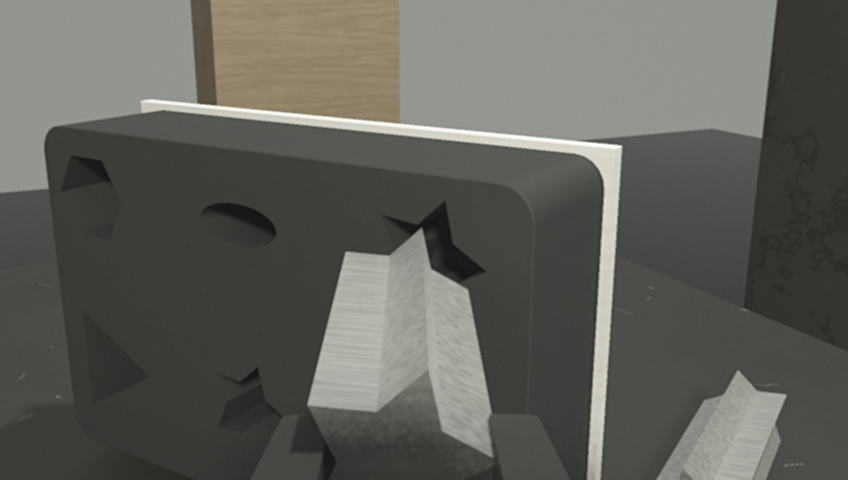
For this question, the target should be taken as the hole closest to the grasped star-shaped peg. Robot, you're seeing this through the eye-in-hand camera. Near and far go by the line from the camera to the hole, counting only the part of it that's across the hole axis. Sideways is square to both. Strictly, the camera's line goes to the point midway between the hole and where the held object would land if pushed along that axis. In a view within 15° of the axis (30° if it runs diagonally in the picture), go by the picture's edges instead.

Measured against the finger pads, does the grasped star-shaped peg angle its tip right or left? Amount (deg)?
0 deg
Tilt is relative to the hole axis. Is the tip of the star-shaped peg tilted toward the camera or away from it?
away
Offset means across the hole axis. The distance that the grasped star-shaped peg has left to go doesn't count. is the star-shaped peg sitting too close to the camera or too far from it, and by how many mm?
too close to the camera, 3.7 mm
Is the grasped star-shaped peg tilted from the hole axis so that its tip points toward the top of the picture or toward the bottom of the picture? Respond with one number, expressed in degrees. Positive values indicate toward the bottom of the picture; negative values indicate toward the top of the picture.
-16
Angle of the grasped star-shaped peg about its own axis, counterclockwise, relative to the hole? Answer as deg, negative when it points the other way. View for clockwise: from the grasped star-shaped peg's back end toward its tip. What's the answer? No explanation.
0
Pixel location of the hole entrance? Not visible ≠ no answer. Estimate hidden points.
(426, 260)
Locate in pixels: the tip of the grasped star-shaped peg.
(400, 289)
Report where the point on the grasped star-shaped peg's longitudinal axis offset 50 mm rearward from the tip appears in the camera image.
(397, 384)
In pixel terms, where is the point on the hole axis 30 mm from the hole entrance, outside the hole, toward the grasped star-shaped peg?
(353, 295)
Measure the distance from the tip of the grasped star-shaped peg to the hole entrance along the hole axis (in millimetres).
19.0 mm
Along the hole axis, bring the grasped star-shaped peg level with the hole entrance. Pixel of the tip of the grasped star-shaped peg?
(444, 267)
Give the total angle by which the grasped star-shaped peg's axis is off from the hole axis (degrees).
33 deg
